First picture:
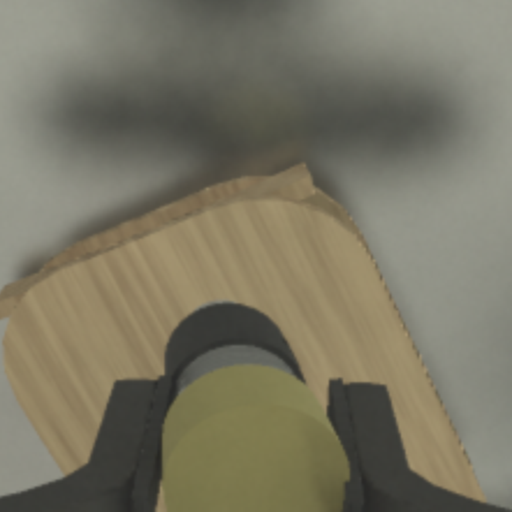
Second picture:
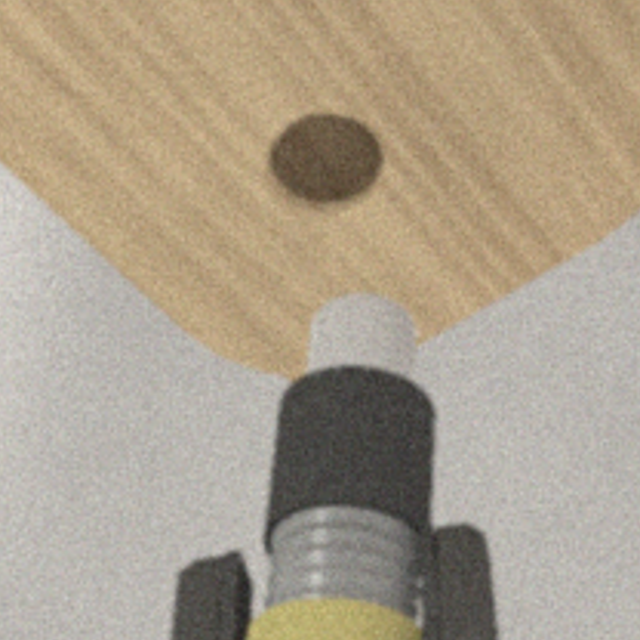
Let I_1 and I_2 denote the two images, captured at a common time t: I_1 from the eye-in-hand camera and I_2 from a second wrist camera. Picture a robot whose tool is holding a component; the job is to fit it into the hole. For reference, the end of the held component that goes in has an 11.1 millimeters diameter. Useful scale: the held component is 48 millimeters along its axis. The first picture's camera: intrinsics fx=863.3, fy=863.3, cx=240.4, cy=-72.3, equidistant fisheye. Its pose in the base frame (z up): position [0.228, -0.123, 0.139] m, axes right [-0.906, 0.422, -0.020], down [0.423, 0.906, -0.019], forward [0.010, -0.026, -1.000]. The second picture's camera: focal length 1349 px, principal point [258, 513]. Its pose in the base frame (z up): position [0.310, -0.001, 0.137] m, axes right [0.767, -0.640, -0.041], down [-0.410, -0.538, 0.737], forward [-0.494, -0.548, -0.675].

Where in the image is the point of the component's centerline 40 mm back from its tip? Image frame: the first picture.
[248, 450]

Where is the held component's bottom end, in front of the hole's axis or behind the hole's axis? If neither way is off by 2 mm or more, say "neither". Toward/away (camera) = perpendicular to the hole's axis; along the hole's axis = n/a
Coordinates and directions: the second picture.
Behind

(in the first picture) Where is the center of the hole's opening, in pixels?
[233, 368]

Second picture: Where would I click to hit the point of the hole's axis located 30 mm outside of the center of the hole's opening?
[324, 355]

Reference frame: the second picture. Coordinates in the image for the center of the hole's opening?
[326, 168]

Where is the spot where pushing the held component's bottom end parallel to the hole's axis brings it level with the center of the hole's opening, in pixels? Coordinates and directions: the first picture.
[224, 301]

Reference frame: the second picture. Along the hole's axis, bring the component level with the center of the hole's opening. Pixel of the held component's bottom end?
[362, 255]

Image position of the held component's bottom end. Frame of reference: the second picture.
[364, 327]

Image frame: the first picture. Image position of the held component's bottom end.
[220, 335]

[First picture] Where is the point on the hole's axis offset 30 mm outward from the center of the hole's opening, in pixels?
[227, 473]

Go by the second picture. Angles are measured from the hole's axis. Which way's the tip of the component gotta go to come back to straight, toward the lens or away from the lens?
Away

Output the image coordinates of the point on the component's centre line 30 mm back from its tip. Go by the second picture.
[344, 574]

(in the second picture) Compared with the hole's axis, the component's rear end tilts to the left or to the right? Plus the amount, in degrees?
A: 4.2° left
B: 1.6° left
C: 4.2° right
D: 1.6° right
A

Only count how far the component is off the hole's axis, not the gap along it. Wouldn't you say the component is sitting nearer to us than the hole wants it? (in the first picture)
Yes
